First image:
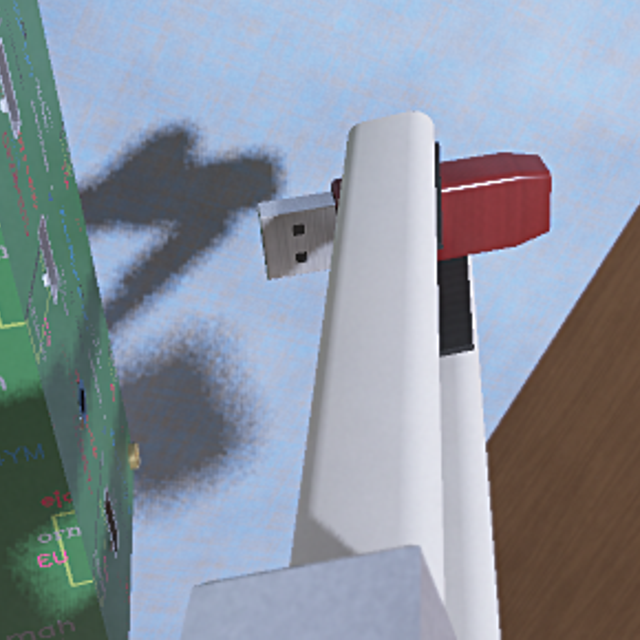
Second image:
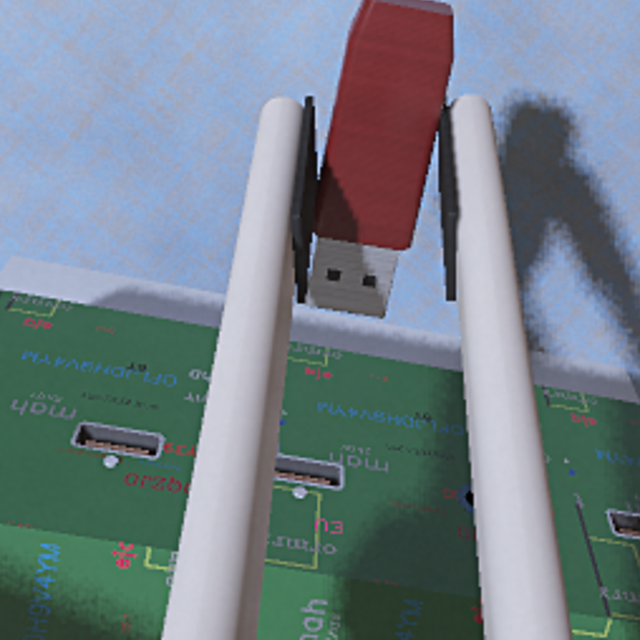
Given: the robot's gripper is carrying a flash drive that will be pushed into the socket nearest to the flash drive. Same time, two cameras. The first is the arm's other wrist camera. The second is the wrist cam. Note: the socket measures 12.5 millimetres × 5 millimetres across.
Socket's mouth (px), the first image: (48, 259)
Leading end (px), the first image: (262, 242)
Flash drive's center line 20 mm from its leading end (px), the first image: (386, 220)
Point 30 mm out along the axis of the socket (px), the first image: (247, 228)
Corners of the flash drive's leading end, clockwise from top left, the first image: (256, 202), (259, 218), (267, 281), (264, 264)
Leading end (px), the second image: (344, 305)
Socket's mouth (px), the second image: (301, 470)
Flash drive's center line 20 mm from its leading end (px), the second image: (371, 181)
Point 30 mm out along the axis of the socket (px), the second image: (341, 302)
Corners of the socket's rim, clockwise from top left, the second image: (264, 454), (340, 466), (340, 487), (261, 474)
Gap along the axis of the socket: 32 mm
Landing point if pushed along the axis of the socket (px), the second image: (300, 488)
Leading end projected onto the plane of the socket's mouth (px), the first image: (45, 276)

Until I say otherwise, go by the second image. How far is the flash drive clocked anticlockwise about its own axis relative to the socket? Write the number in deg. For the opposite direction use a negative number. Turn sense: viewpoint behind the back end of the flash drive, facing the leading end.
0

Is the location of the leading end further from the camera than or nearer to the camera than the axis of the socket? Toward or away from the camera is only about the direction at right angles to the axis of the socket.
Nearer

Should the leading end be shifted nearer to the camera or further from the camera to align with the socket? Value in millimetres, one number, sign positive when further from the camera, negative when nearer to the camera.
4

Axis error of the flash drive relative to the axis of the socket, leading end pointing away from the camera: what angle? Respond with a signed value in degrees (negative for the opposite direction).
0

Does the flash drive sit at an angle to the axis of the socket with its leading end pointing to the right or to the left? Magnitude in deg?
1° right

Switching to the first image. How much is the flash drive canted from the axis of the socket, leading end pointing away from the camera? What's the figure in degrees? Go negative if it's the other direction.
1
